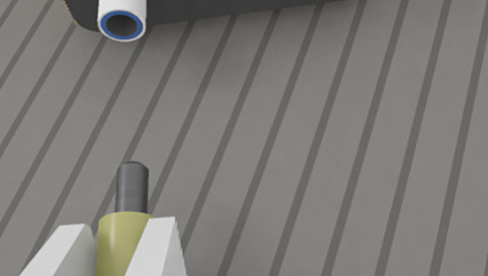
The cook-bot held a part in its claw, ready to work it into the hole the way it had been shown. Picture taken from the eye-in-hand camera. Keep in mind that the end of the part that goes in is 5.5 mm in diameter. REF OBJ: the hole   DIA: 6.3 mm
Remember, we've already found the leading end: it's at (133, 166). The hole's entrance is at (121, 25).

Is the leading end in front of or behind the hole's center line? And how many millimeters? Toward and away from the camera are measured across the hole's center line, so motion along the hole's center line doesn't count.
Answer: 0.8 mm behind
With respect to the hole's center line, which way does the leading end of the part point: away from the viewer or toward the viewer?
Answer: toward
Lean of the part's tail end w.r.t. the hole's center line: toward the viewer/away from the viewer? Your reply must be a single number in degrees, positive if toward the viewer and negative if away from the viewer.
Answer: -3.1
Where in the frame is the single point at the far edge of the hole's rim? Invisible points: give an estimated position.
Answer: (121, 36)
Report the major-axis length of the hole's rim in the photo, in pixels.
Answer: 33
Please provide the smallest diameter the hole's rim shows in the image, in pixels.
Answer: 22
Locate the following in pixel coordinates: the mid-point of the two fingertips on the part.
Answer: (128, 250)
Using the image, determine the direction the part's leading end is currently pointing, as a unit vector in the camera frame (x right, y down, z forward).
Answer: [-0.05, -0.90, 0.43]
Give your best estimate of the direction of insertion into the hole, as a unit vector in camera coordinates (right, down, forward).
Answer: [-0.08, -0.88, 0.47]
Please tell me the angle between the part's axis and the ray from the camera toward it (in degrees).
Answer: 62.6
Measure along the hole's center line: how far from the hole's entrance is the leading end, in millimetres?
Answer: 31.9 mm
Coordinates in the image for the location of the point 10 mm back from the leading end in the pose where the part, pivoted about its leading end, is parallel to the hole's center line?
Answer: (131, 217)
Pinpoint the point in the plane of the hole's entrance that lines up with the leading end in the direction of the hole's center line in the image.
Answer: (137, 29)
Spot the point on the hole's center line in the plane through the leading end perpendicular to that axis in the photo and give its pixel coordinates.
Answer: (115, 163)
